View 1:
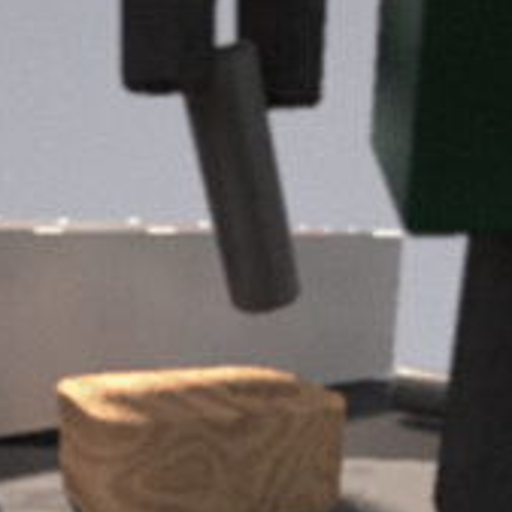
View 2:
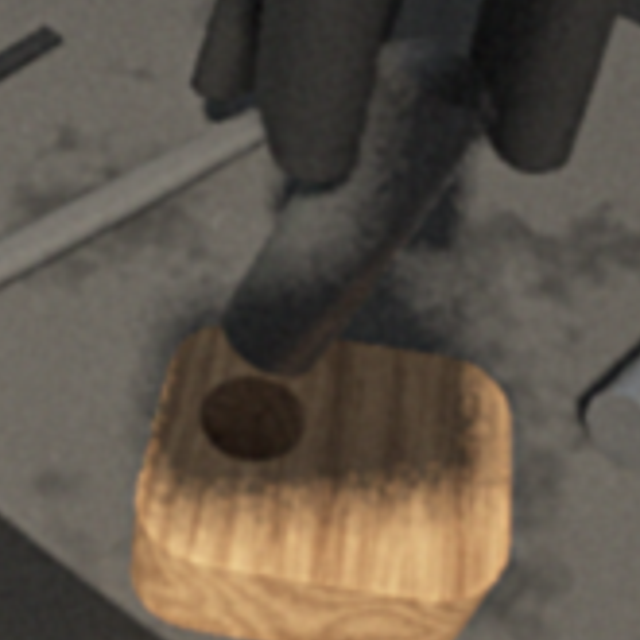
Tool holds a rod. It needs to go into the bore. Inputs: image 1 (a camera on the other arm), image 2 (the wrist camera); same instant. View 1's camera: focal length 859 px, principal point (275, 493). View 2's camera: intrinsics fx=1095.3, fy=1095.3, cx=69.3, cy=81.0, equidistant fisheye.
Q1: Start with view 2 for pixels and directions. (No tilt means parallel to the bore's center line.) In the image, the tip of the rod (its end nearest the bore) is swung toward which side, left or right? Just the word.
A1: left
